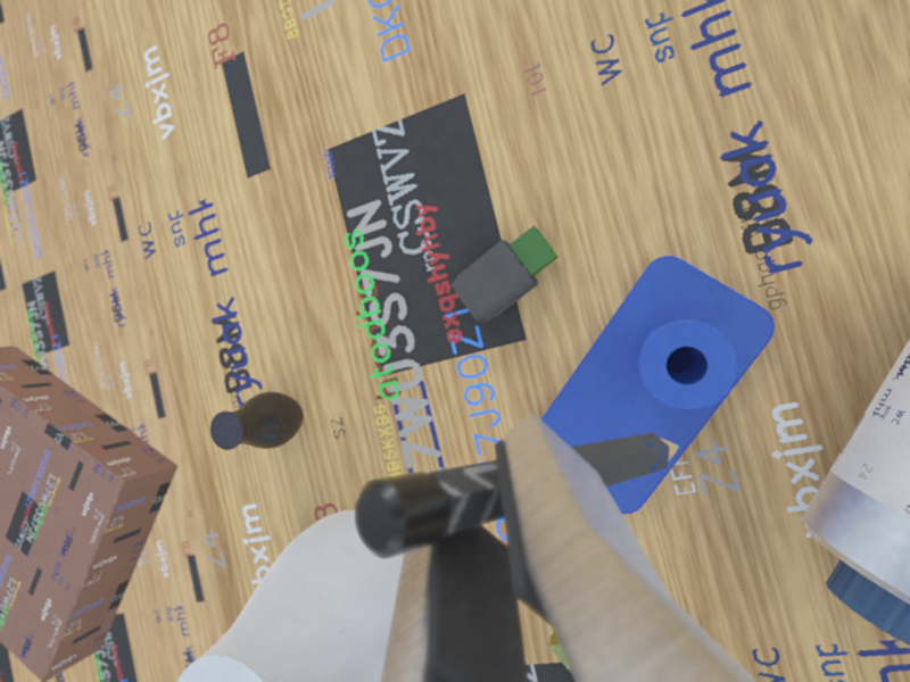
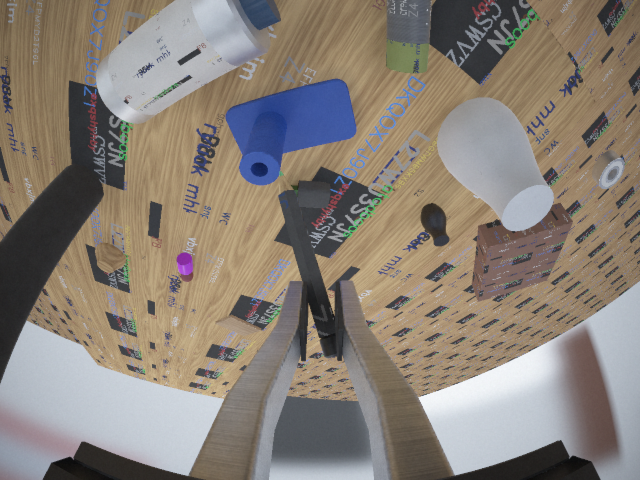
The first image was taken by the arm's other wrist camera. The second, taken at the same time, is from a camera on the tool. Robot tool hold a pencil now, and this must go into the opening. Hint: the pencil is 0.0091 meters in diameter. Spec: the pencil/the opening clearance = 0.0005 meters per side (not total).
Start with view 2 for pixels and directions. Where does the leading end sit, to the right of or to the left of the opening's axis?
Right
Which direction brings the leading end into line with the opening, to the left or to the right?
Left
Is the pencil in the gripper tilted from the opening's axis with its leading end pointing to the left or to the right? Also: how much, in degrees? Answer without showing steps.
Left, 21 deg
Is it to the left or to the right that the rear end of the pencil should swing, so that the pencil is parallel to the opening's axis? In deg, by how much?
Left, 21 deg
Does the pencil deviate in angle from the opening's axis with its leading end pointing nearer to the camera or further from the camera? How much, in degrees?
Nearer, 15 deg
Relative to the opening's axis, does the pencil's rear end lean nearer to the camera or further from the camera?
Further
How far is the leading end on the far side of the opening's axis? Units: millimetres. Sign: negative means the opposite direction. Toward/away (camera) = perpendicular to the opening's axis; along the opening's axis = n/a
-14.5
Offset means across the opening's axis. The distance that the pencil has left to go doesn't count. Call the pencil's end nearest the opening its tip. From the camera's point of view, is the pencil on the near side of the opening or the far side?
The near side.
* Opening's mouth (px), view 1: (686, 365)
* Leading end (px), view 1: (676, 447)
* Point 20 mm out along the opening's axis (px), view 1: (693, 370)
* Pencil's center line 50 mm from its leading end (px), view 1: (557, 475)
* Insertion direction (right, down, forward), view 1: [0.31, -0.02, 0.95]
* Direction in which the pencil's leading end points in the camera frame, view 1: [0.69, 0.04, 0.73]
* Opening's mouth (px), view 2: (259, 169)
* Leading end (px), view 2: (280, 171)
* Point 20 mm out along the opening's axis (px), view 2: (254, 192)
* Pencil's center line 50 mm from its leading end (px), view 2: (308, 266)
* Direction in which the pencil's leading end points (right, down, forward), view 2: [-0.29, -0.89, 0.36]
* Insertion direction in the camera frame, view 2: [-0.01, -0.75, 0.66]
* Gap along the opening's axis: 17.8 mm
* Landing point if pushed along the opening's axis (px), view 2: (283, 152)
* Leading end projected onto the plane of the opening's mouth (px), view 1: (672, 433)
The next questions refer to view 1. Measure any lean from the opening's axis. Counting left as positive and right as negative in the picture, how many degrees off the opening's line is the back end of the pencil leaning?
25°
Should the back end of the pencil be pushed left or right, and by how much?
Right, 25°
